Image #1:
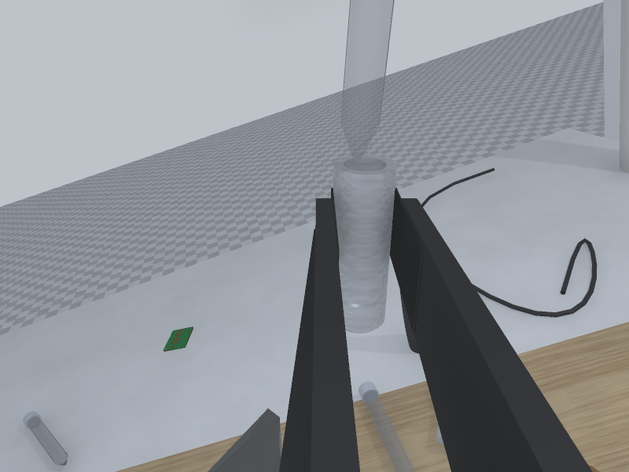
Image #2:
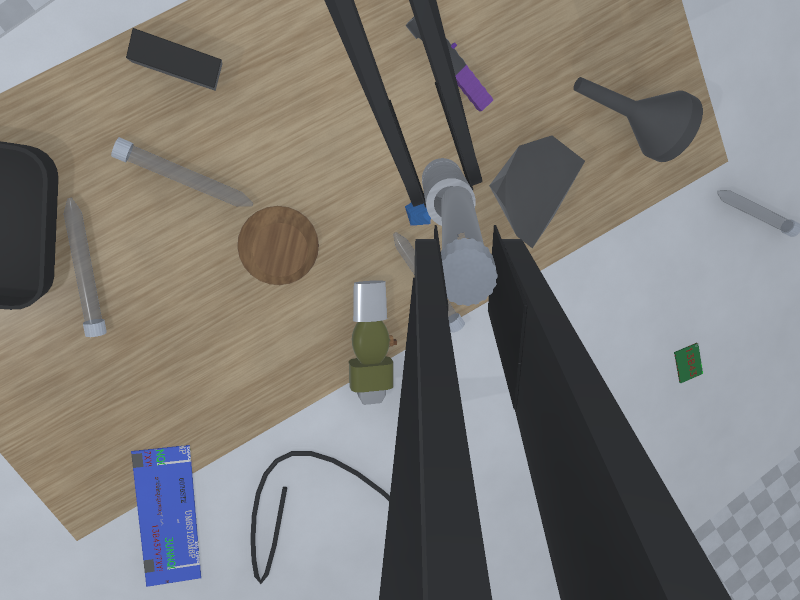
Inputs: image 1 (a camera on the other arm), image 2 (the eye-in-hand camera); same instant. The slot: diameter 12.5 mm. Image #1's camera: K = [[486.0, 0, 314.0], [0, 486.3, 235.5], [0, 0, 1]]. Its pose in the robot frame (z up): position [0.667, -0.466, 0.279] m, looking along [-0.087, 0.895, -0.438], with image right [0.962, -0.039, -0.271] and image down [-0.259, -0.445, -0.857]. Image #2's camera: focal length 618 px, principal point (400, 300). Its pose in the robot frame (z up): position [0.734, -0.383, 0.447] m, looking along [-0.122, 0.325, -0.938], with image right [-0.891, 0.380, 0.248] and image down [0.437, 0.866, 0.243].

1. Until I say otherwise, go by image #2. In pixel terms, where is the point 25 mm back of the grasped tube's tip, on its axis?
(458, 211)

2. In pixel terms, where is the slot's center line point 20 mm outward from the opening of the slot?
(455, 215)

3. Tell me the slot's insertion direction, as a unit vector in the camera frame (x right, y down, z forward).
[0.00, -0.35, 0.94]

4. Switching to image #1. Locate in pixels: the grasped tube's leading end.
(356, 156)

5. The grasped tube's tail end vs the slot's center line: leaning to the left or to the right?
right

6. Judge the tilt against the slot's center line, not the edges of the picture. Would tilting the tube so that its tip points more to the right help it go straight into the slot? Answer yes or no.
yes

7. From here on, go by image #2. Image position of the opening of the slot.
(450, 203)

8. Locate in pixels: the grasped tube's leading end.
(456, 196)

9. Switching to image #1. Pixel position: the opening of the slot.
(364, 164)

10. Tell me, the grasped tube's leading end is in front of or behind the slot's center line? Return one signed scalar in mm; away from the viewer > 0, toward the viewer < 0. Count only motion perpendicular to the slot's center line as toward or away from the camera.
-2.7

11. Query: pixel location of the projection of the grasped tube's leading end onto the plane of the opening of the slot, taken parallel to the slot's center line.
(356, 166)

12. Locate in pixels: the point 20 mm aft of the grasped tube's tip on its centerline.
(364, 82)

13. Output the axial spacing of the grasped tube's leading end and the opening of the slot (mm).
3.0

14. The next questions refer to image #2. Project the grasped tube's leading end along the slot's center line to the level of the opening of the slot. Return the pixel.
(455, 194)

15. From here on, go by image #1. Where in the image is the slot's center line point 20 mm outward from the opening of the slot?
(368, 92)
